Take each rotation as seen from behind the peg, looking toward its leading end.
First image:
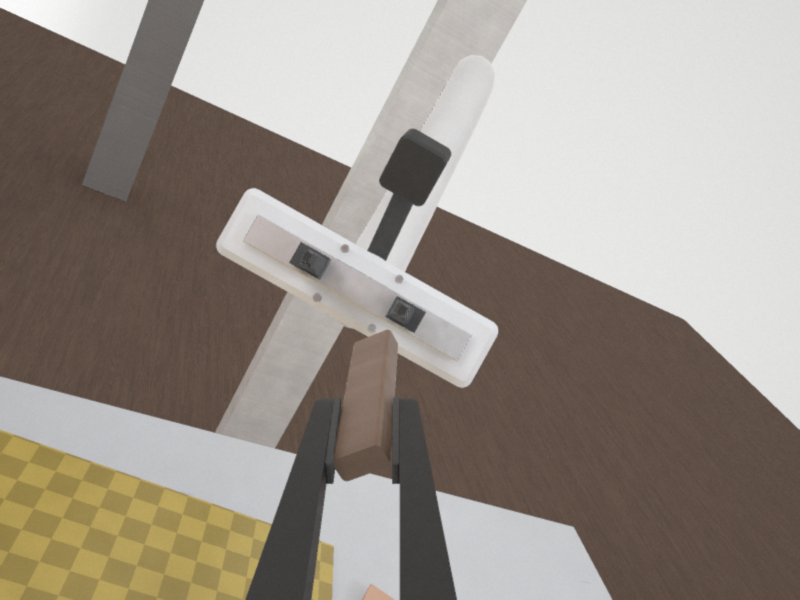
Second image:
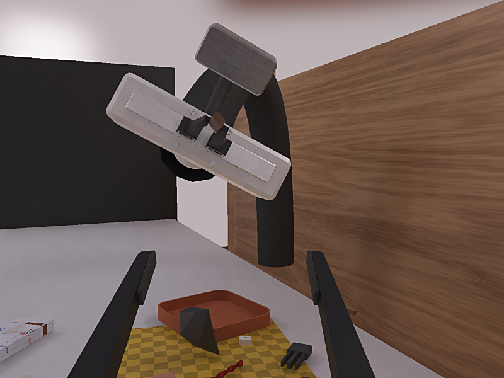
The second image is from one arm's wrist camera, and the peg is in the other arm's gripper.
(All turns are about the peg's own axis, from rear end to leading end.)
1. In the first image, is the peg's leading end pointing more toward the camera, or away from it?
away
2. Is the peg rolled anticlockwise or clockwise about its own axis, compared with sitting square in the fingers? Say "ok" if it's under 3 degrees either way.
anticlockwise
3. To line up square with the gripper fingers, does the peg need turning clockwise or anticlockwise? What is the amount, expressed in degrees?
clockwise, 25.7 degrees
